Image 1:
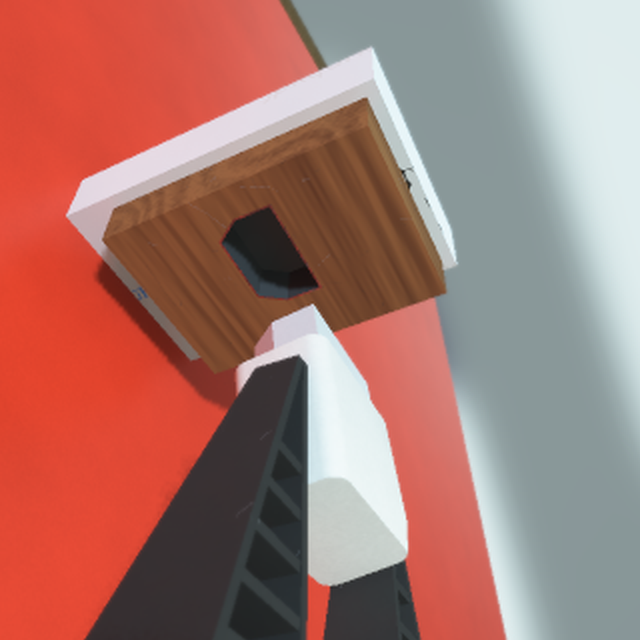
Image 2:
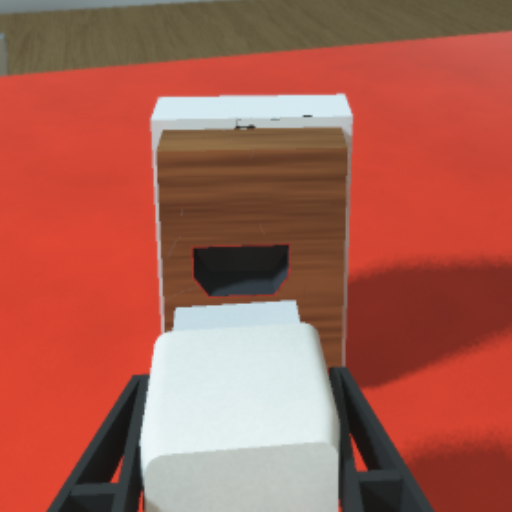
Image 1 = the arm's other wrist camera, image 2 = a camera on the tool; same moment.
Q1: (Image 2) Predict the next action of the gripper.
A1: Tilt the held part's rear end 2.5° left and 6.7° to the far side, pivoting on its tip. Shift the held part 1 mm right and 12 mm to the far side. Then guide it straight in.
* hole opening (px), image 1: (267, 259)
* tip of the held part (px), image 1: (308, 359)
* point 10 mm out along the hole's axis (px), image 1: (264, 286)
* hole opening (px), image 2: (241, 271)
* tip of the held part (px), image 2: (236, 335)
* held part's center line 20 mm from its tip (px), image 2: (239, 405)
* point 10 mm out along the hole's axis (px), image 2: (240, 295)
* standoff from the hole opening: 38 mm
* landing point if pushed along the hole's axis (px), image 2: (239, 229)
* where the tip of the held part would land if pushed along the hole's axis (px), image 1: (314, 240)
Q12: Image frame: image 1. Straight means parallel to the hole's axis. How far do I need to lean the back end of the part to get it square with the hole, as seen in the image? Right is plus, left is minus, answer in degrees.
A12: -7.0°
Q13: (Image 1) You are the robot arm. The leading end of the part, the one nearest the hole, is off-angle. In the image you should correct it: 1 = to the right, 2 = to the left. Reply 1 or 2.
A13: 1
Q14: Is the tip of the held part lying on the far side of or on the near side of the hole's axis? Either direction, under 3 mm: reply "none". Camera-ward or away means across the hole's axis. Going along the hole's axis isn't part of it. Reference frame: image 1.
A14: near side
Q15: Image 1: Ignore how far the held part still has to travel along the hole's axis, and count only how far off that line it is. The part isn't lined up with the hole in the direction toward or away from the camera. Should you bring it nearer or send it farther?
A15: Farther
